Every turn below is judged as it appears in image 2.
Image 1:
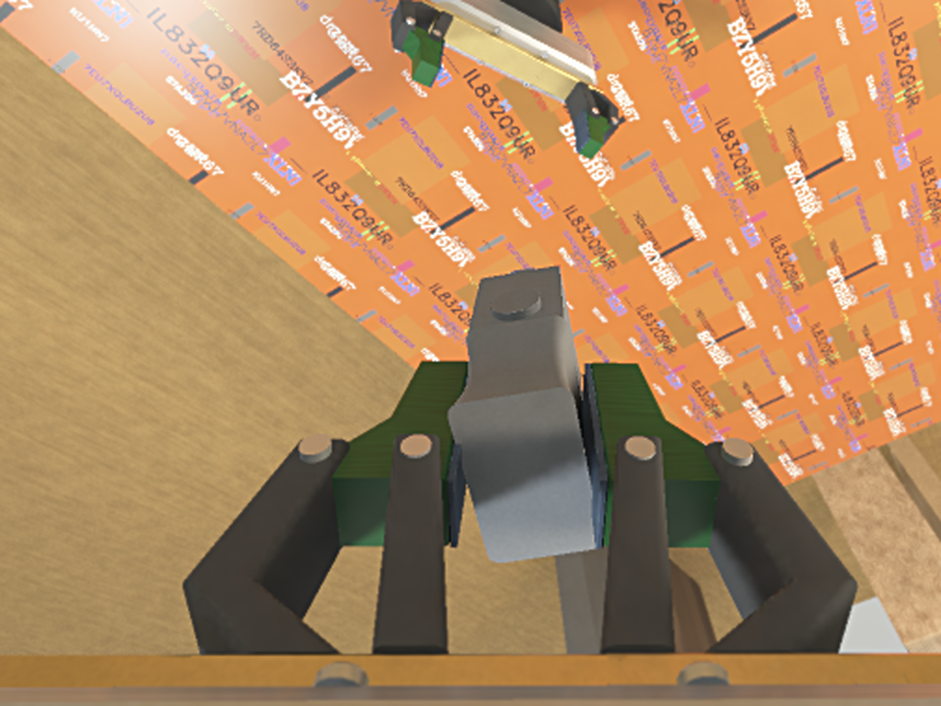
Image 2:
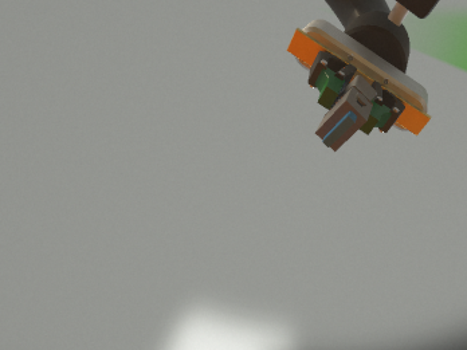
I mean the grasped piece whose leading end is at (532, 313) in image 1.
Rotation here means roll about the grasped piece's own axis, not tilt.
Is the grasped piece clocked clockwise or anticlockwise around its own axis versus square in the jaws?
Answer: Clockwise
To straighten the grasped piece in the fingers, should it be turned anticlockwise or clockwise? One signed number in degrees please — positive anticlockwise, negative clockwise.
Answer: 11.8
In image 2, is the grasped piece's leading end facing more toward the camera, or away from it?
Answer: Toward
